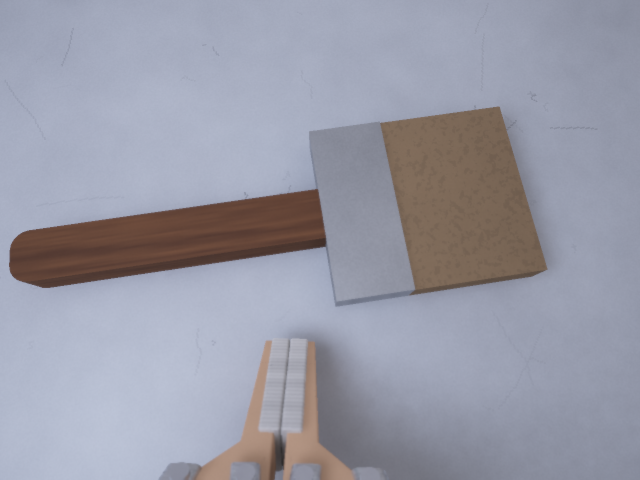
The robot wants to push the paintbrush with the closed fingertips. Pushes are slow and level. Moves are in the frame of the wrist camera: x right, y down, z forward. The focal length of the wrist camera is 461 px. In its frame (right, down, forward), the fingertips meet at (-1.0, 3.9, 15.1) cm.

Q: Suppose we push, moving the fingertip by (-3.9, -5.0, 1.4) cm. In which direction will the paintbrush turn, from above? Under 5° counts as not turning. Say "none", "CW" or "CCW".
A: CW

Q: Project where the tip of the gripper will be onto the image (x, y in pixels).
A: (185, 207)

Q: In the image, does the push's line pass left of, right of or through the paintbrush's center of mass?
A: Left of it

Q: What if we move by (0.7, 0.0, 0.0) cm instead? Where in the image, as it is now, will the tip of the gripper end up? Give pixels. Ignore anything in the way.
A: (312, 358)
